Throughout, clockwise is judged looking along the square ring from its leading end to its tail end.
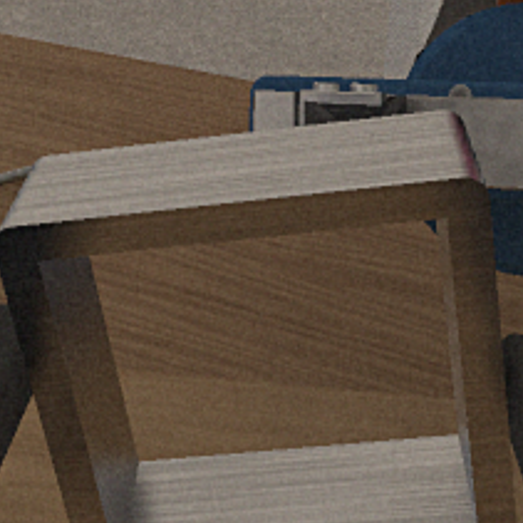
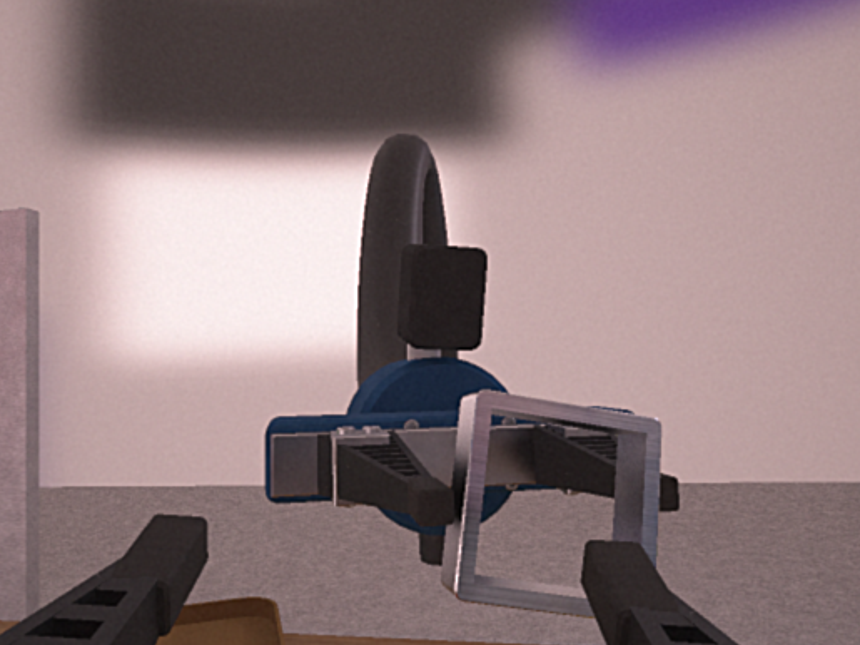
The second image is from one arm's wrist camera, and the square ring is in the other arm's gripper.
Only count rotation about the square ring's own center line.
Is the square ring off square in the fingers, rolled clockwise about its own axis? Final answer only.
yes
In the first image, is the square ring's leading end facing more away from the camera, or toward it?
away
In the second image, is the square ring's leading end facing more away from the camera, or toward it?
toward
